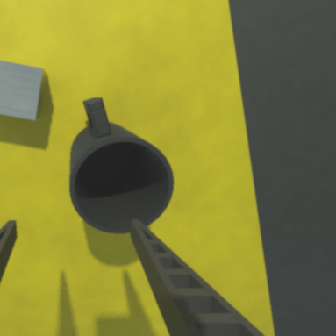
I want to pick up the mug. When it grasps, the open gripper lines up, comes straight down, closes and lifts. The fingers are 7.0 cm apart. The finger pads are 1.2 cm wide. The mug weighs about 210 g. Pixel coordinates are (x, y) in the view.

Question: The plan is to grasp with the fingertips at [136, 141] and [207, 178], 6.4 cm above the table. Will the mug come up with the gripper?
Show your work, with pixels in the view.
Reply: Way in: a finger hits the mug at [146, 141].
Answer: No
